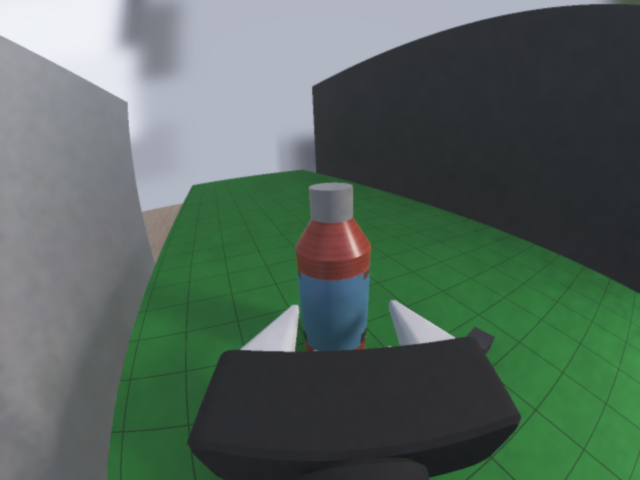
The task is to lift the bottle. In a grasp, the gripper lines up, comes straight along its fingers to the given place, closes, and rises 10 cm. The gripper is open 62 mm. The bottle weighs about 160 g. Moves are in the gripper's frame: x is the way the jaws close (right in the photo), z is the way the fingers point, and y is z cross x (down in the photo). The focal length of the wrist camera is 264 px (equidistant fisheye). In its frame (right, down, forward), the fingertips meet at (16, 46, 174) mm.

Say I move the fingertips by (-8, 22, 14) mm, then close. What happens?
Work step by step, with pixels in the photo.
Open fingertips: (292, 320) and (373, 317)
Their height above the table: 35 mm
Way in: clear.
The fingers overlap it by 17 mm from their tips.
Width at the pads: 48 mm
Once gripped, the pads press on it about 20° from head-on.
Weight: about 160 g
Center of mass: (334, 290)
The pads can hold that.
Answer: It's held firmly, and lifts cleanly.

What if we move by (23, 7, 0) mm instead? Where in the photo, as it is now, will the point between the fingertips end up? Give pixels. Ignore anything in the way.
(377, 313)

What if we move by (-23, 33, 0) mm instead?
(313, 342)

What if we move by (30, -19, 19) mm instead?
(383, 267)

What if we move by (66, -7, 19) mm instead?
(428, 278)

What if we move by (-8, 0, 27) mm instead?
(331, 287)

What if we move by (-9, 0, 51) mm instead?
(330, 272)
